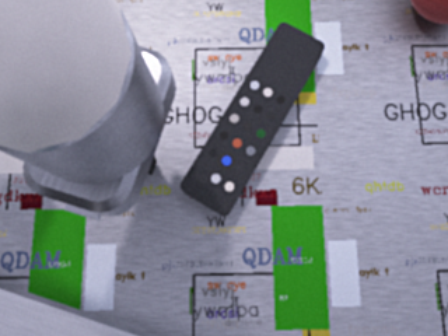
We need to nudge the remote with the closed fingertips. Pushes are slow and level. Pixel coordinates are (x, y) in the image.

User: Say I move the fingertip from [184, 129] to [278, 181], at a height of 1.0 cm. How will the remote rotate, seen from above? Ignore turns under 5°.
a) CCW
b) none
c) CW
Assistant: a
